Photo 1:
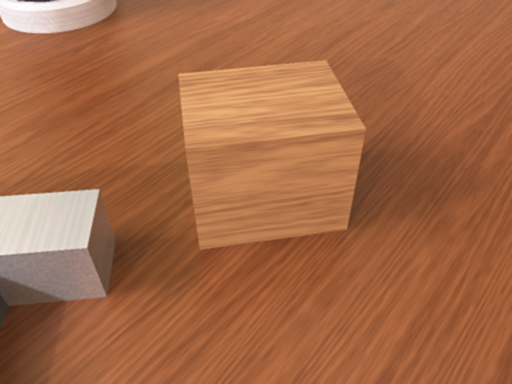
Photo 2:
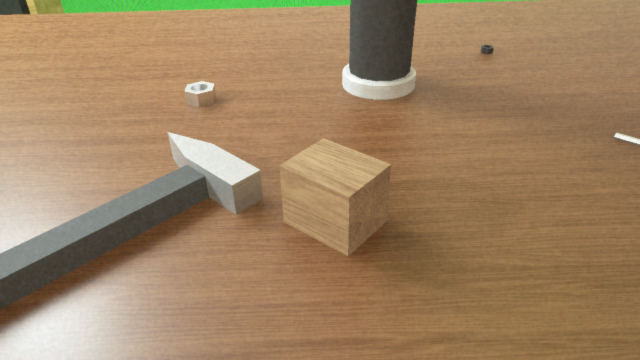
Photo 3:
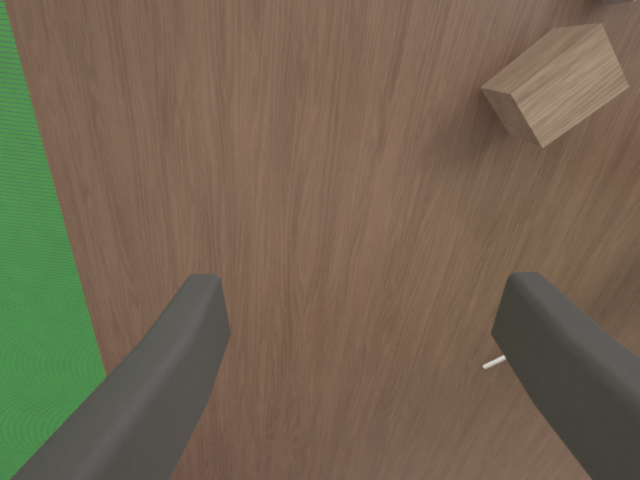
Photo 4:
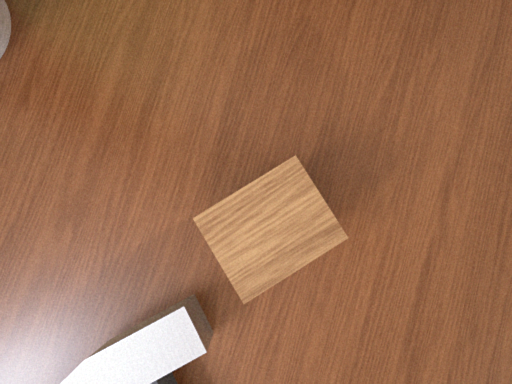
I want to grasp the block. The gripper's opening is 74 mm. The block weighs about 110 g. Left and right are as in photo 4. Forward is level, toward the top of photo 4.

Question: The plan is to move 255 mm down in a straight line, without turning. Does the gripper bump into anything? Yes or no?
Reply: Yes
